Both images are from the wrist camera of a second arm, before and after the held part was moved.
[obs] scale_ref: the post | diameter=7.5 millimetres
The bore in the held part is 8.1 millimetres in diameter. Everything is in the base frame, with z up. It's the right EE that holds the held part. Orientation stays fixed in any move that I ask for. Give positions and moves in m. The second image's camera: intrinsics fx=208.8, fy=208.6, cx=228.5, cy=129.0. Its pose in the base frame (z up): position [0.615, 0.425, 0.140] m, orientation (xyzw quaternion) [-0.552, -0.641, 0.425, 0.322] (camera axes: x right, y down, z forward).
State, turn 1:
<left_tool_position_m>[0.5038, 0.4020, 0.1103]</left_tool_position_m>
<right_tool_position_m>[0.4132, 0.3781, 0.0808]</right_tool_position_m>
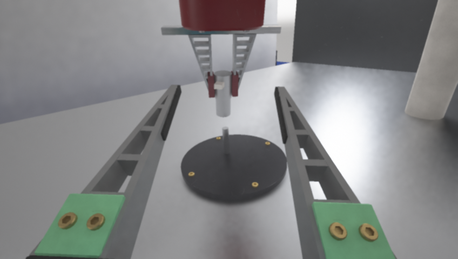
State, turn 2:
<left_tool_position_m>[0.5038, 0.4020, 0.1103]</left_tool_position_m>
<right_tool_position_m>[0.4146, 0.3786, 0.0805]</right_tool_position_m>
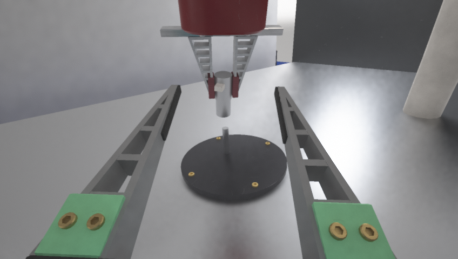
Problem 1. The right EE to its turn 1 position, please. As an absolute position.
[0.4132, 0.3781, 0.0808]
